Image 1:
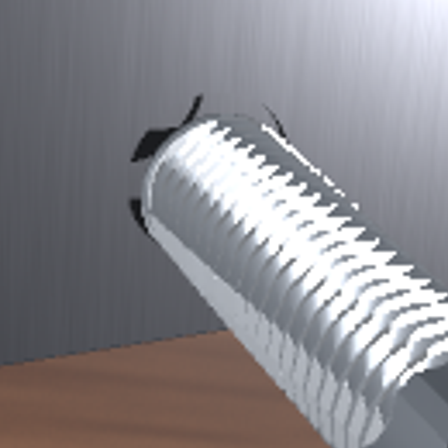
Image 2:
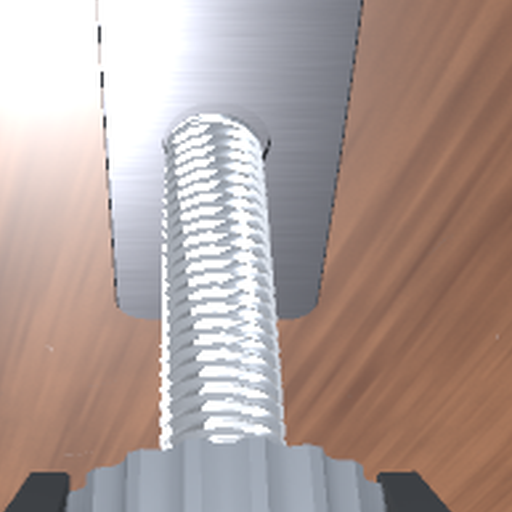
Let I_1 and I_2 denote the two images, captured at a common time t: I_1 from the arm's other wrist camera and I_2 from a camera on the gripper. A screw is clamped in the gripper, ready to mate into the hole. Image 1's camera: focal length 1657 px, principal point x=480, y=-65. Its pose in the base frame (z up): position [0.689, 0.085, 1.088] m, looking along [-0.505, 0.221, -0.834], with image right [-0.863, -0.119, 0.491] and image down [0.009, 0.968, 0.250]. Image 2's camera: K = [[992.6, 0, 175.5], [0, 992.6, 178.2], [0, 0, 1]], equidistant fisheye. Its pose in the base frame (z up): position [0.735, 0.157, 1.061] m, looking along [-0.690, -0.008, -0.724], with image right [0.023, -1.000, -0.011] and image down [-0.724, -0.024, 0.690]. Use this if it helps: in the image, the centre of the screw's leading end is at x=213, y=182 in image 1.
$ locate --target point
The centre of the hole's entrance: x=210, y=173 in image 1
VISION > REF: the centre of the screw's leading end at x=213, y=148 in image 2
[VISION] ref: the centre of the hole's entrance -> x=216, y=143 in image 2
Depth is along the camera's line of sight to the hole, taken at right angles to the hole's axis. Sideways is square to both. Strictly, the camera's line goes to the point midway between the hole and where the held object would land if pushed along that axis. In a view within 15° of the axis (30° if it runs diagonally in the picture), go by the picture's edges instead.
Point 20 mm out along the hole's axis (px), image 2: x=219, y=232
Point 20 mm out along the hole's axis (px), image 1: x=286, y=253
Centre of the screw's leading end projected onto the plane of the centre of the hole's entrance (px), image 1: x=208, y=178
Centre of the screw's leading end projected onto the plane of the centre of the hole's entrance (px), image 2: x=213, y=143
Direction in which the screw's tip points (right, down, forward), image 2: [0.00, -0.69, 0.72]
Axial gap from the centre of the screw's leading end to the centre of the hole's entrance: 1.2 mm
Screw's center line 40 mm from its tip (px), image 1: x=387, y=363
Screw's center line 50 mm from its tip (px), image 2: x=222, y=408
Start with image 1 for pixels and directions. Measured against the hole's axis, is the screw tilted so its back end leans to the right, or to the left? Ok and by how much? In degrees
0°
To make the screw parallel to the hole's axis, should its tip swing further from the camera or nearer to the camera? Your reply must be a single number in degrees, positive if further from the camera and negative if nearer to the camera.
0
